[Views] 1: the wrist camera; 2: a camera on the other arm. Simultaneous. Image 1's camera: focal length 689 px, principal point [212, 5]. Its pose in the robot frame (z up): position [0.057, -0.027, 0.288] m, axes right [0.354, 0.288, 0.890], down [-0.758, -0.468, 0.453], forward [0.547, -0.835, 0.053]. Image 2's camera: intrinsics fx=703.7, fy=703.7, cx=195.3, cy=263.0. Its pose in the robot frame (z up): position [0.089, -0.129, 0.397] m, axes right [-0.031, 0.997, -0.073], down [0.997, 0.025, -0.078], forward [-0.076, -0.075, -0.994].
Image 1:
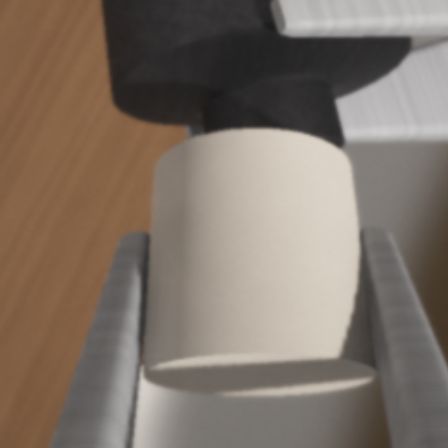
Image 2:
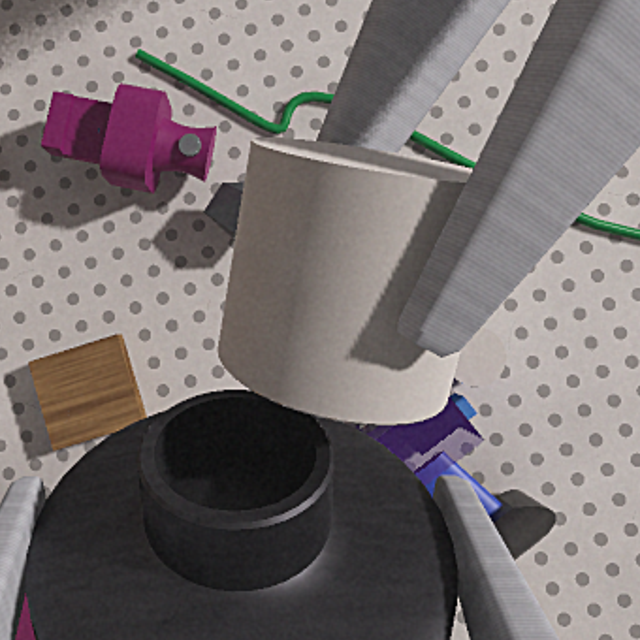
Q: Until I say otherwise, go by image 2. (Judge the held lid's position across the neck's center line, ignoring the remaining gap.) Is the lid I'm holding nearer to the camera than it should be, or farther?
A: It's farther than it should be.
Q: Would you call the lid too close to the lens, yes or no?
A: No
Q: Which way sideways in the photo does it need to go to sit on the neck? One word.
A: left
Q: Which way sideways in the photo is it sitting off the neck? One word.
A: right
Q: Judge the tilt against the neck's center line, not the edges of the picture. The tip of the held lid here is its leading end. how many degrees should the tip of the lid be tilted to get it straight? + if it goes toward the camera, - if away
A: -13°
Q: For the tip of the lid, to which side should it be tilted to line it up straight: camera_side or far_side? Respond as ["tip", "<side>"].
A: ["tip", "far_side"]
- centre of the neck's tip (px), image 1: [278, 158]
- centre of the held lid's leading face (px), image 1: [251, 172]
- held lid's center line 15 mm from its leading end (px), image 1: [255, 282]
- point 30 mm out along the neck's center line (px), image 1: [320, 362]
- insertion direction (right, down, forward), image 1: [-0.16, -0.90, 0.40]
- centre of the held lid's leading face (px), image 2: [329, 369]
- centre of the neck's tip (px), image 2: [234, 448]
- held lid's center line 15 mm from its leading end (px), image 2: [354, 251]
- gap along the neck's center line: 3.9 mm
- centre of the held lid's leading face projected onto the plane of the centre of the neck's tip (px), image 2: [328, 395]
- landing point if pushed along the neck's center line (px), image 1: [246, 145]
